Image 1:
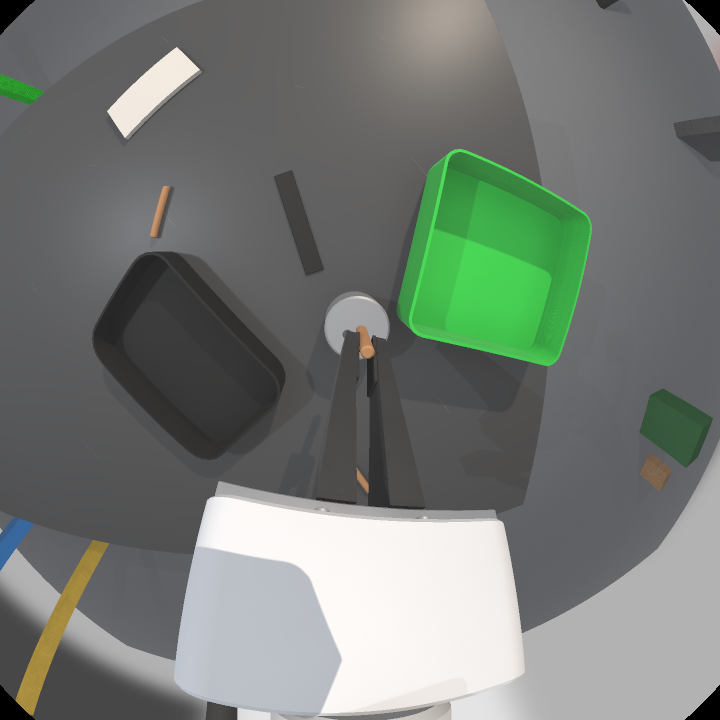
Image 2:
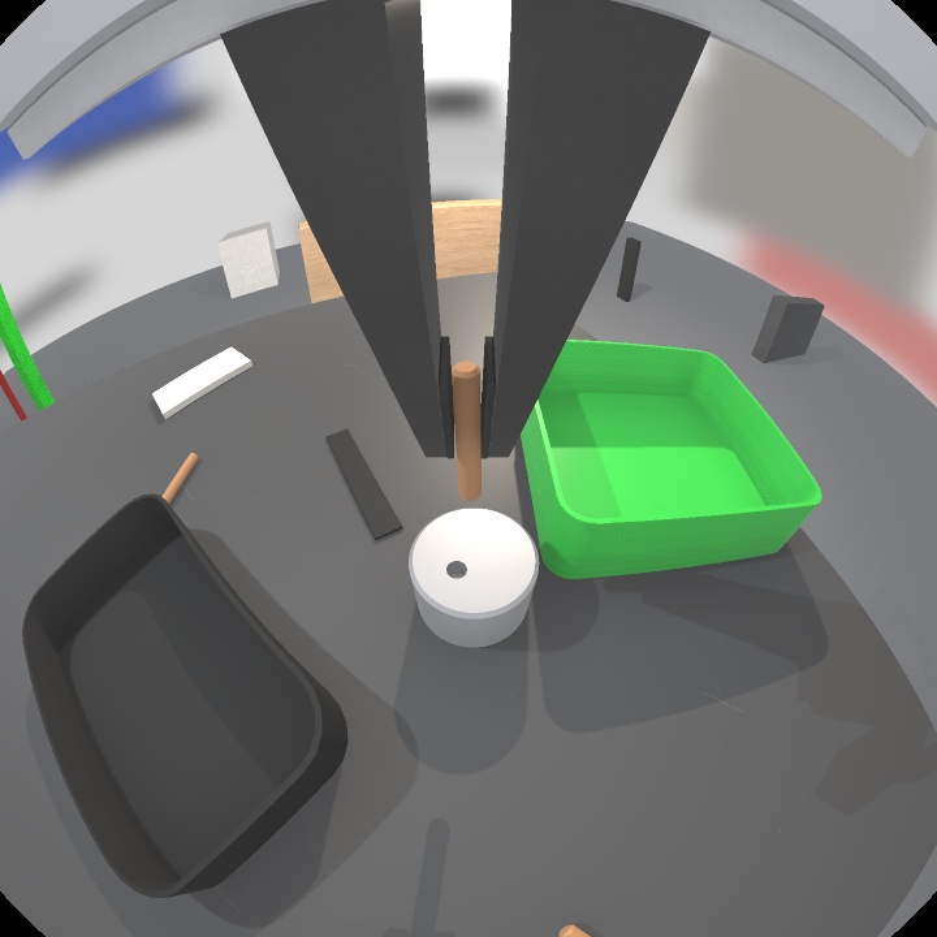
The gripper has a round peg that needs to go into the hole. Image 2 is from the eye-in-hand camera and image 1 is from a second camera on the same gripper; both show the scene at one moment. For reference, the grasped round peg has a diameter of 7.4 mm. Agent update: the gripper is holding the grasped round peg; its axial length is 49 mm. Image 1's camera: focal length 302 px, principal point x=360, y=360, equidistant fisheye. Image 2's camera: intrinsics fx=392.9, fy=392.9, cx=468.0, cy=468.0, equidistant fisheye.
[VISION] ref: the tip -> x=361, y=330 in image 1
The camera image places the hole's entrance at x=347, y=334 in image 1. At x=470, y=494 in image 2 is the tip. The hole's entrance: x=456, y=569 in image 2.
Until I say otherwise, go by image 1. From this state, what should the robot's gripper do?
Move the round peg 7.8 mm left and 10.3 mm down in the image. Then push it straight in.
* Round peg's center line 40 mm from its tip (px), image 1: x=366, y=347
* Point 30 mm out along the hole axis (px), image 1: x=349, y=345
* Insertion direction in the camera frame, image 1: [-0.09, -0.33, 0.94]
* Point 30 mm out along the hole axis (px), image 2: x=454, y=522
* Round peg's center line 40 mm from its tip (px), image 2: x=466, y=396
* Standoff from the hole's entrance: 30.0 mm
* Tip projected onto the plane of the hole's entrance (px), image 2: x=470, y=543
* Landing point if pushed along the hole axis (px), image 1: x=357, y=321
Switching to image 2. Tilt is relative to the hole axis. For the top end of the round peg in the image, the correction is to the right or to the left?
right
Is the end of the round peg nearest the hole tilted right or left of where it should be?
right
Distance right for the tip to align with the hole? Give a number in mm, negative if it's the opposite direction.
-5.3
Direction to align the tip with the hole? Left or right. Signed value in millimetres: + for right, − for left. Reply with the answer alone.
-5.3
